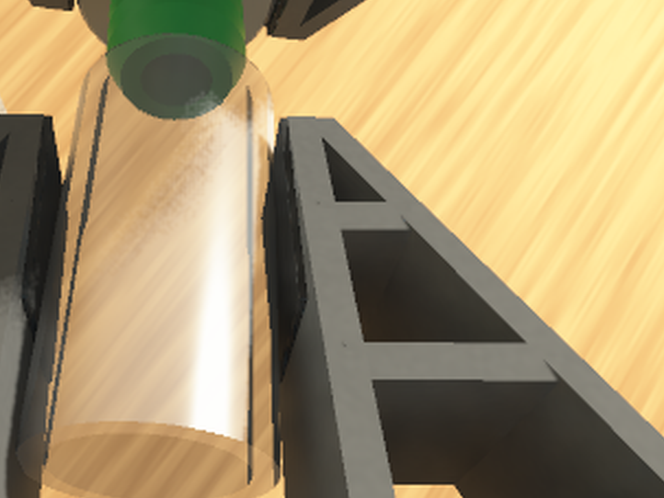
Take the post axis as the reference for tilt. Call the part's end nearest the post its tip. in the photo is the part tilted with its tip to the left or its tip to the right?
right
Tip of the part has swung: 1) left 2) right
2
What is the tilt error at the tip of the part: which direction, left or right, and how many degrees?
Right, 3.4°
